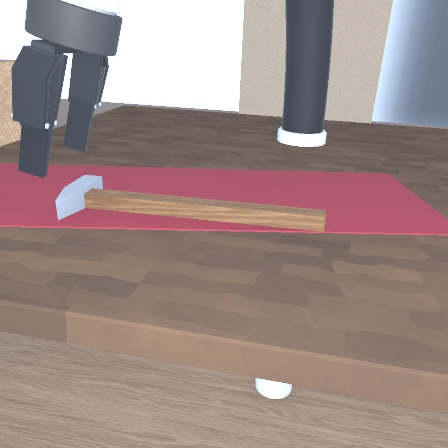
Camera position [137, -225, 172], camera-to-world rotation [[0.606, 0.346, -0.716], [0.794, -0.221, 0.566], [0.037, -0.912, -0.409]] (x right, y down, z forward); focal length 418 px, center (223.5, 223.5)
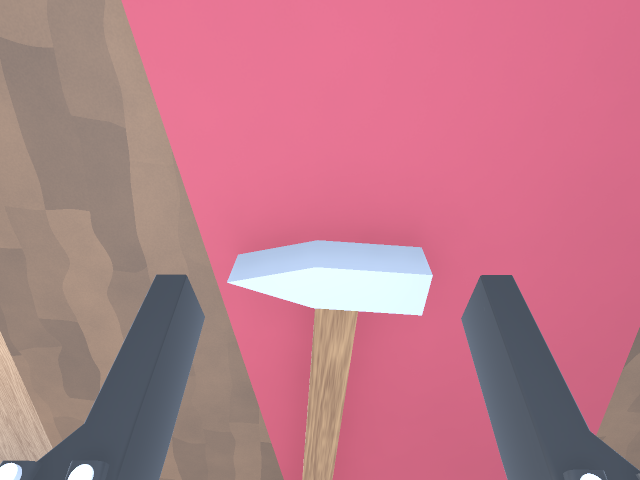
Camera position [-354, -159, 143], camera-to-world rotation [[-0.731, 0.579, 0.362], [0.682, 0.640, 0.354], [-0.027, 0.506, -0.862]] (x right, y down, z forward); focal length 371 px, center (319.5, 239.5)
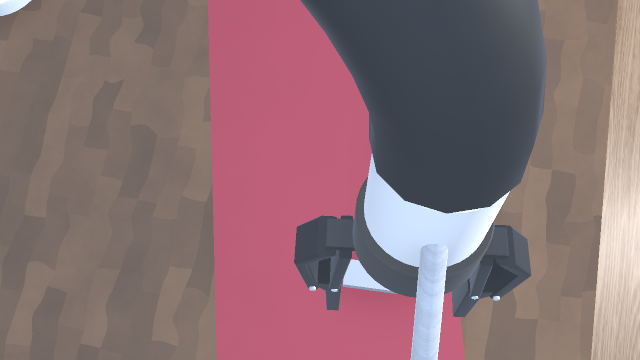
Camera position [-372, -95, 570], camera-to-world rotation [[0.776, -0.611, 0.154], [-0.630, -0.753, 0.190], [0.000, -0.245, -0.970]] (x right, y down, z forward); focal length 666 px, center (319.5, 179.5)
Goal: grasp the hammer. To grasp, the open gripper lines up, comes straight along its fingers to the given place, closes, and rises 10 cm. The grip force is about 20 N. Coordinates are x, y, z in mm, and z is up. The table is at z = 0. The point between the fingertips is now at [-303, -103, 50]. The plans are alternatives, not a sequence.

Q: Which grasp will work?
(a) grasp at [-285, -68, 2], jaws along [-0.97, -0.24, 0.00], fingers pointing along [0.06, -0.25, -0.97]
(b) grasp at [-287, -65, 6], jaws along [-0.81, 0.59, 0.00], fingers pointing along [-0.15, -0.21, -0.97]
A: (b)

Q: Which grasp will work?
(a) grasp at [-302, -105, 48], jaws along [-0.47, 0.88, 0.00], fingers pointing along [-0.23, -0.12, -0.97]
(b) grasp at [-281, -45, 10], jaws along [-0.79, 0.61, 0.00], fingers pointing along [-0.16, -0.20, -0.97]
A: (b)

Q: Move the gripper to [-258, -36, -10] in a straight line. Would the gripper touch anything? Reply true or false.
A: true

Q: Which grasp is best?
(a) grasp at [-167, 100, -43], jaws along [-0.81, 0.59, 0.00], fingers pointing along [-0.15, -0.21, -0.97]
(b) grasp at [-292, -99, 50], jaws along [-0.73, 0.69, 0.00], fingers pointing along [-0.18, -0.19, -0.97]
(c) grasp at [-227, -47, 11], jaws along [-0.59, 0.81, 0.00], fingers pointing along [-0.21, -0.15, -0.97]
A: (c)

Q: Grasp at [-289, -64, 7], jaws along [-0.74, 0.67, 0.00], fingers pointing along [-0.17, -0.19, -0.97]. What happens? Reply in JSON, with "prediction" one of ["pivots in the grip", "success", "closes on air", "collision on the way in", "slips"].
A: {"prediction": "success"}

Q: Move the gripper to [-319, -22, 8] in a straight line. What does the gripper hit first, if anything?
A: The hammer
